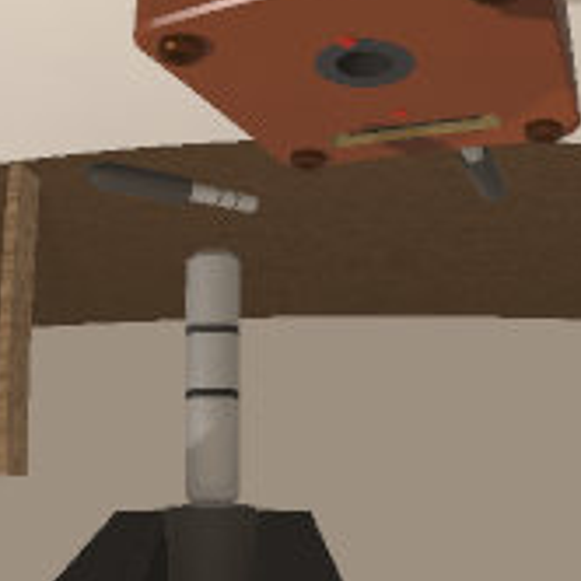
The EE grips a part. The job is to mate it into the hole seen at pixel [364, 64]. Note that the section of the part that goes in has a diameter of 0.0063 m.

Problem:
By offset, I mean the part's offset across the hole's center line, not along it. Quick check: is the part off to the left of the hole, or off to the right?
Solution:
It's off to the left.
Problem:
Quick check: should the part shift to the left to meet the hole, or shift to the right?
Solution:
It should shift to the right.
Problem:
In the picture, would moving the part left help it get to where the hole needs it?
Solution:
No
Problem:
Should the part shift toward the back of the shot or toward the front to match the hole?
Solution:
Toward the front
